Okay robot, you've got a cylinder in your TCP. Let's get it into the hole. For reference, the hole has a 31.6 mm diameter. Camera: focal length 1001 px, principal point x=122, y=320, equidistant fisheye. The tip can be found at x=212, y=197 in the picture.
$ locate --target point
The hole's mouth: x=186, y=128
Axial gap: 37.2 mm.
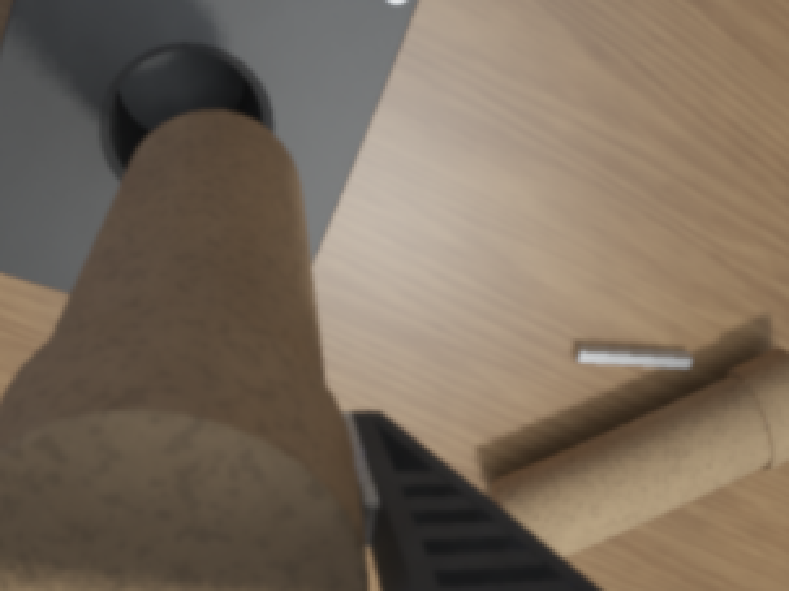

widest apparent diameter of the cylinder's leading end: 178 px
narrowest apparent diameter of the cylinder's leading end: 169 px
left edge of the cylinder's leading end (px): x=125, y=206
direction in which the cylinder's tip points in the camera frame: [0.13, -0.41, 0.90]
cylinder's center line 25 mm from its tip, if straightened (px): x=221, y=254
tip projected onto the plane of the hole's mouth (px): x=203, y=138

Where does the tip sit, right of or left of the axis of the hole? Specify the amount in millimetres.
3 mm right

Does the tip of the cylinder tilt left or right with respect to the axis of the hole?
right

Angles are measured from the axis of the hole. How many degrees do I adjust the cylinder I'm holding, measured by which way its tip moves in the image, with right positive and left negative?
-5°

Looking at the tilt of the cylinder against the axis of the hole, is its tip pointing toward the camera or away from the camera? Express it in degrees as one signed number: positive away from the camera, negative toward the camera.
2

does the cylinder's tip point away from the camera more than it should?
yes

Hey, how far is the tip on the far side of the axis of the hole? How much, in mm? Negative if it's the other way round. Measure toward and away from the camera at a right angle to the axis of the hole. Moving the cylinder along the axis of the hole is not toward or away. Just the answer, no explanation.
2

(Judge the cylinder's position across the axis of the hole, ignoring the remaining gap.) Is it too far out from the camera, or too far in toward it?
Too far out from the camera, 2 mm.
